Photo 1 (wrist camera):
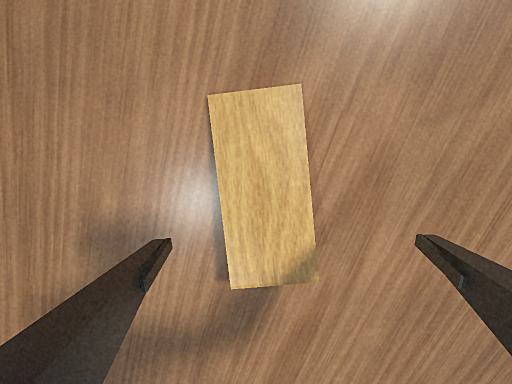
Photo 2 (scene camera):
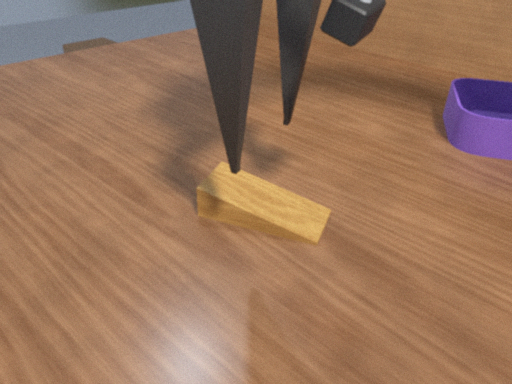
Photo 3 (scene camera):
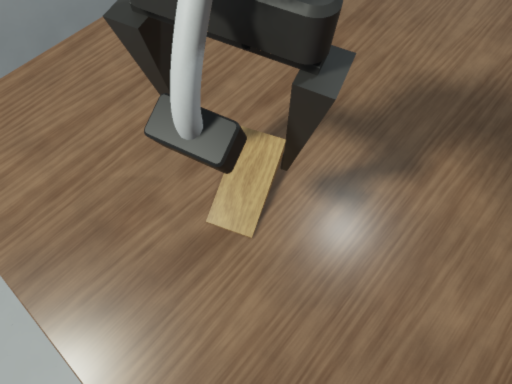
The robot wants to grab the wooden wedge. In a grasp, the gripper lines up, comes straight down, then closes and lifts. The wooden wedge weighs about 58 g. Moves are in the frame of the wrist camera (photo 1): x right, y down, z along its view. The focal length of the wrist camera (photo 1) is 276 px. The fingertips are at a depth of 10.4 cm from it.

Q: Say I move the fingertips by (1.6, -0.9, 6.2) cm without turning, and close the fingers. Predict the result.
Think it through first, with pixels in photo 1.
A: Open fingertips: (230, 209) and (382, 206)
Their height above the table: 1.3 cm
Way in: a finger hits the wooden wedge at (228, 217).
Answer: A finger hits the wooden wedge on the way in.
